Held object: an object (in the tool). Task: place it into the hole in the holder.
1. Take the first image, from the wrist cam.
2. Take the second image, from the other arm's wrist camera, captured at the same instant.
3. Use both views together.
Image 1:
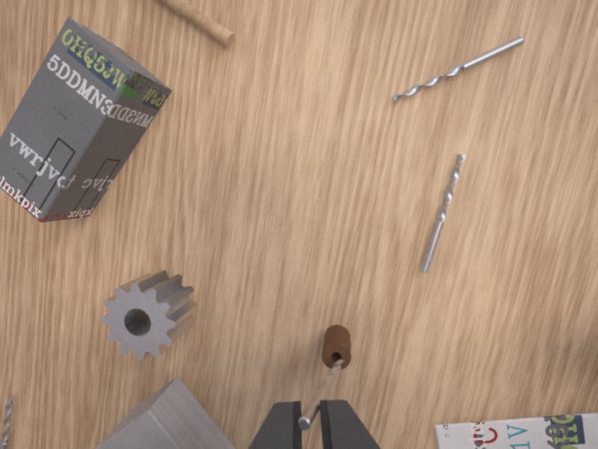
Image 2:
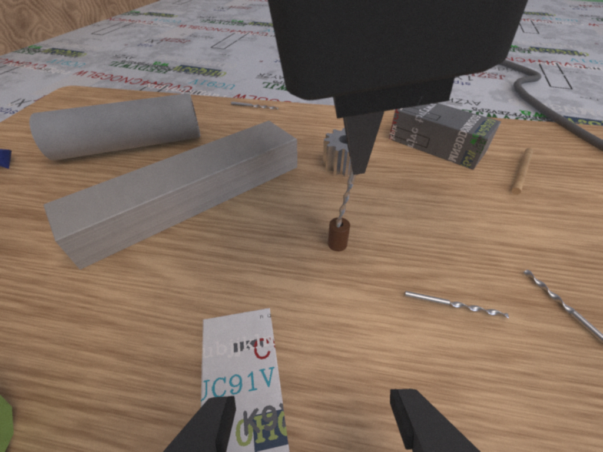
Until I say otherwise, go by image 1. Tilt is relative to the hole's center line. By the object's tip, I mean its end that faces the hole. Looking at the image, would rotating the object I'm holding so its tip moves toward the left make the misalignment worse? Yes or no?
No

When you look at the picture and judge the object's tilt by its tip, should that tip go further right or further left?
The tip should go further left.

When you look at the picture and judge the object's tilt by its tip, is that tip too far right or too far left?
The tip is too far right.

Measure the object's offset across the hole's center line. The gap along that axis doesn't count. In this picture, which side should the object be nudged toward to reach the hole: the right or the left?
It should be nudged toward the left.

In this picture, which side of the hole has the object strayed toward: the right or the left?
It has strayed toward the right.

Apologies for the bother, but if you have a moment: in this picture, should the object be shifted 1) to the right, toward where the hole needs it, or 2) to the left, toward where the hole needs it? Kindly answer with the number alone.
2

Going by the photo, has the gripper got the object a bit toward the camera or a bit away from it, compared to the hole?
A bit away from the camera, 1 mm.

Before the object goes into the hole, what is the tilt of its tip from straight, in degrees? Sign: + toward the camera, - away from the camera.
-10°
